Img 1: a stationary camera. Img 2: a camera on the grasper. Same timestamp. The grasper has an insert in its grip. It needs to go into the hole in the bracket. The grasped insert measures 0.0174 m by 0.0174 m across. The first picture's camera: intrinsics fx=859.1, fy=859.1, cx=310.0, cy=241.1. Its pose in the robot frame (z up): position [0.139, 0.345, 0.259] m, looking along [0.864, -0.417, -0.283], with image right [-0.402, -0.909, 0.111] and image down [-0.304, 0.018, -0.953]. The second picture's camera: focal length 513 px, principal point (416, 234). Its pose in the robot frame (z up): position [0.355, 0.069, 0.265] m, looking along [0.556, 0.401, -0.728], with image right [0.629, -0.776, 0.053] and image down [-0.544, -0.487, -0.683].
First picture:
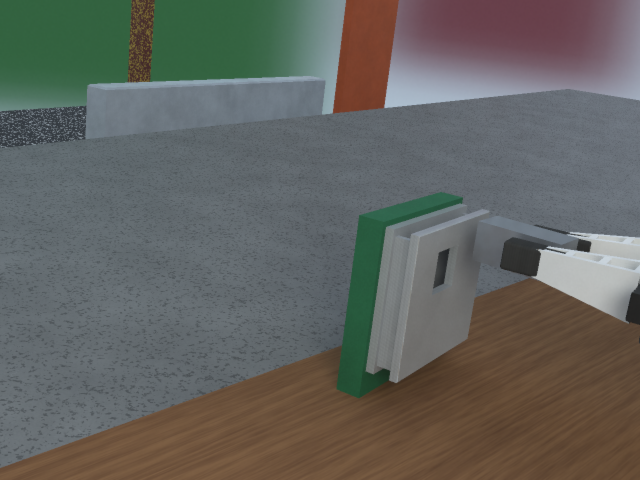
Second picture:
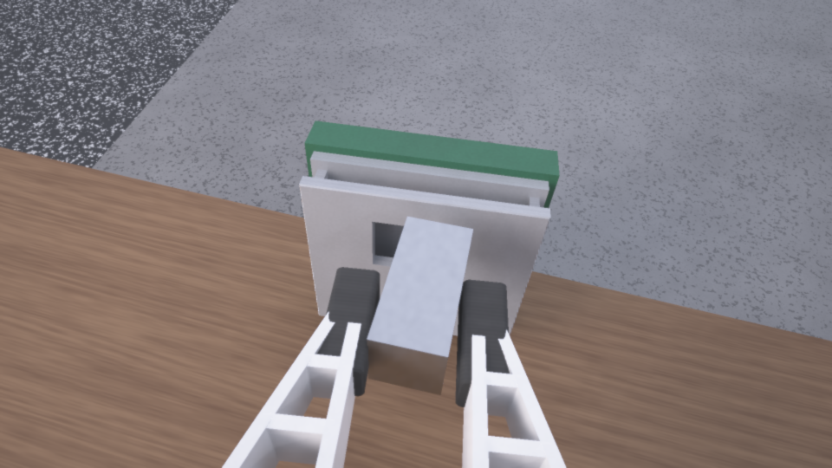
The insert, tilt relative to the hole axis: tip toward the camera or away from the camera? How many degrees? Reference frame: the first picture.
away, 4°
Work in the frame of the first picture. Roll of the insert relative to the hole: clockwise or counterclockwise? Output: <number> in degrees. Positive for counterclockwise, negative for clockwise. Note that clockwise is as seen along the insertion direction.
0
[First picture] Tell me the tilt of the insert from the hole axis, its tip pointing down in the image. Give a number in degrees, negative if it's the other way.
-1
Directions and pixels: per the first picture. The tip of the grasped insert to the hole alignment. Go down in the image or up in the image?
down
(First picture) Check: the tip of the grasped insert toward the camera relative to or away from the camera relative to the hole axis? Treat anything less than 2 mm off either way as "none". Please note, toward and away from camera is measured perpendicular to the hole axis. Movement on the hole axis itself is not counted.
away
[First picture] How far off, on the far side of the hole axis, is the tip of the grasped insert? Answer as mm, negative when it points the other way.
5.3
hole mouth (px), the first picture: (445, 269)
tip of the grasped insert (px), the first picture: (484, 237)
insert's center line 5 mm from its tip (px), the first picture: (494, 240)
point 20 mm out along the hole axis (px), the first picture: (487, 282)
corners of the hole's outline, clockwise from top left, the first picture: (438, 252), (458, 244), (451, 285), (431, 295)
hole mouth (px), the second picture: (403, 248)
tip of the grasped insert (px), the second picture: (437, 245)
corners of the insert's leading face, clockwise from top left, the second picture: (407, 216), (473, 229), (465, 271), (404, 259)
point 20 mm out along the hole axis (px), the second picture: (392, 300)
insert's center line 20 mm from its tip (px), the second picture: (422, 303)
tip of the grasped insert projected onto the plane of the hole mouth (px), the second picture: (441, 216)
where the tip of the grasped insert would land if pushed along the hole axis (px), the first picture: (461, 231)
